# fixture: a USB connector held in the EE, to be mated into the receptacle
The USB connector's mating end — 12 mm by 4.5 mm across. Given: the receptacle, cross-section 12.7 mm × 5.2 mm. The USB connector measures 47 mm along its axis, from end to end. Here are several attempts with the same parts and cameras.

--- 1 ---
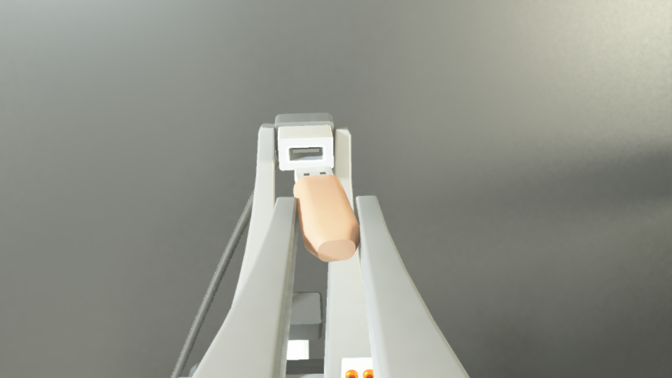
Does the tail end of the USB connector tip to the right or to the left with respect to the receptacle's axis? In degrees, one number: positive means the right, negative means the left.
5
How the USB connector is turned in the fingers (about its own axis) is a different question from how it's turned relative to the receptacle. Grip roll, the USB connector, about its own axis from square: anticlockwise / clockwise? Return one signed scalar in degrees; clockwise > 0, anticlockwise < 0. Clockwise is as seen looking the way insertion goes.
0
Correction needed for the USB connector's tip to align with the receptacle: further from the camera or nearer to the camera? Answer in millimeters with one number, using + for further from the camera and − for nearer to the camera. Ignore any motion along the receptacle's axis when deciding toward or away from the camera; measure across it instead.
-0.7
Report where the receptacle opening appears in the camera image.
(306, 153)
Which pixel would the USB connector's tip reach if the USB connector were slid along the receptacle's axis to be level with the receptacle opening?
(310, 155)

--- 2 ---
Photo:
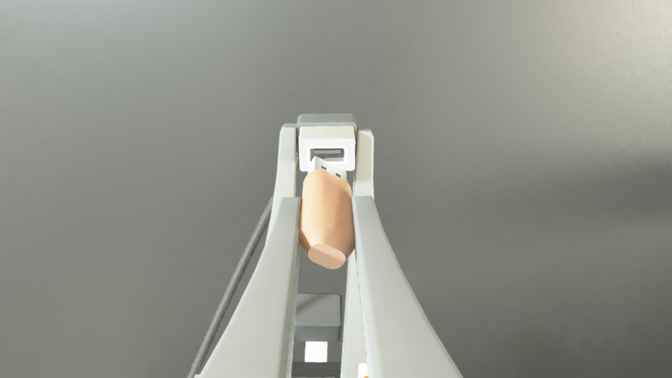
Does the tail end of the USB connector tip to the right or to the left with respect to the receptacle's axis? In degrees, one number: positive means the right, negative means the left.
-1
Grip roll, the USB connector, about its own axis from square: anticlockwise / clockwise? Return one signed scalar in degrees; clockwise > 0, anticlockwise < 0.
30
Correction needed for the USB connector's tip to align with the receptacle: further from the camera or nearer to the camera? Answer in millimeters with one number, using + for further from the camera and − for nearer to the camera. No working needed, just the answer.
0.1
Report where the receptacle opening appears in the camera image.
(327, 155)
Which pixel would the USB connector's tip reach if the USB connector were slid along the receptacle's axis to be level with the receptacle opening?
(327, 154)

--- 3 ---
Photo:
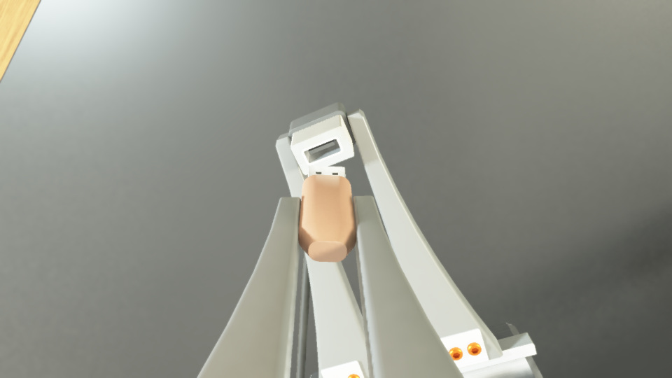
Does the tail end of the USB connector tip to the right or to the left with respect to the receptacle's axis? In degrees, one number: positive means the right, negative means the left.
0
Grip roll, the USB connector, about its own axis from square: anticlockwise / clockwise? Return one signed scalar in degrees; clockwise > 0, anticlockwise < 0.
4
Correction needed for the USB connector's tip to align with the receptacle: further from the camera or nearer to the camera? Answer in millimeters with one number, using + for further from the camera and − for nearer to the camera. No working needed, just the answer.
-2.8
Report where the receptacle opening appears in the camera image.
(322, 151)
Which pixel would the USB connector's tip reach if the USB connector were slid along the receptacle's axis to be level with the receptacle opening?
(326, 158)

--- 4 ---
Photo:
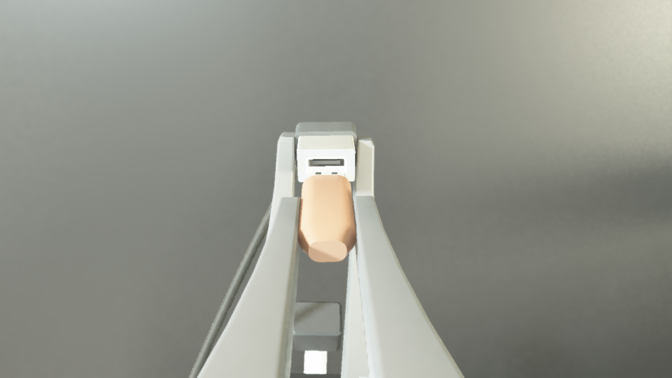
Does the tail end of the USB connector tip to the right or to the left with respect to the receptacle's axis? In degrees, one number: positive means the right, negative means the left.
0
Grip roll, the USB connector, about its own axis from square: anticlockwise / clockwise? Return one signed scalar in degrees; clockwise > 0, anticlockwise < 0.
0
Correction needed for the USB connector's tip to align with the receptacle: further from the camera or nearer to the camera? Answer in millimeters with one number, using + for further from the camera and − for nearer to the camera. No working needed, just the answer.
0.0
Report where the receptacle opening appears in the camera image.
(326, 165)
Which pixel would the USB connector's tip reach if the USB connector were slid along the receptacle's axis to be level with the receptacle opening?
(326, 165)

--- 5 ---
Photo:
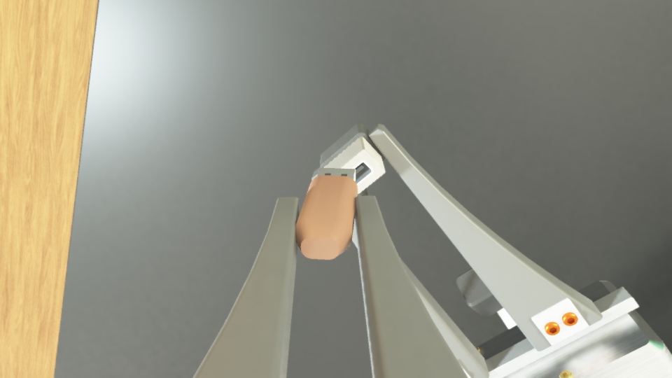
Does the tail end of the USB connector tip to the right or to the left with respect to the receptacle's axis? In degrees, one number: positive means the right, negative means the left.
-7
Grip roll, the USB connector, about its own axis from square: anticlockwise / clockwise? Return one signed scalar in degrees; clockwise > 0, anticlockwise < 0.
0
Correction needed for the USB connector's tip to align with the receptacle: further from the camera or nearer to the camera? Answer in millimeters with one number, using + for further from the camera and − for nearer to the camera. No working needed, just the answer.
7.3
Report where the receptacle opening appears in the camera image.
(354, 177)
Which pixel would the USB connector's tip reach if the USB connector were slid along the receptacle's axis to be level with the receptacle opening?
(336, 160)

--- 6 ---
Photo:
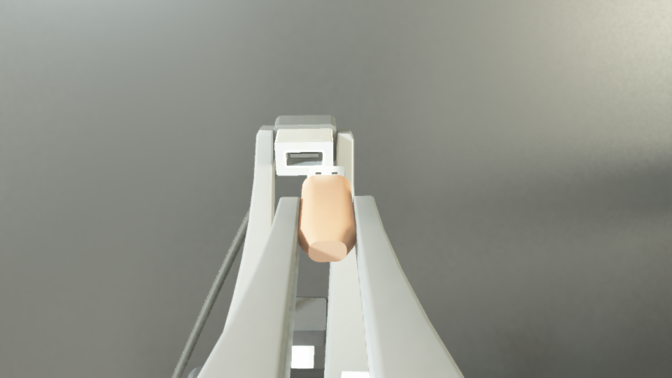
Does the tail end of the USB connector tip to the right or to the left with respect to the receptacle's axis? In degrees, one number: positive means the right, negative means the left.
0
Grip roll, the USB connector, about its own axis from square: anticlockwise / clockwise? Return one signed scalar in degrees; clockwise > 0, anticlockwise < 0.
0
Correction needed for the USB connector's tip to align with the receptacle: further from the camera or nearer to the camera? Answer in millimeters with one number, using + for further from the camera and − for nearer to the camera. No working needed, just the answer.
-2.1
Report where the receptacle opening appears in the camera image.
(304, 158)
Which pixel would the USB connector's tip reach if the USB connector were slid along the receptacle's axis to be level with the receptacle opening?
(326, 165)
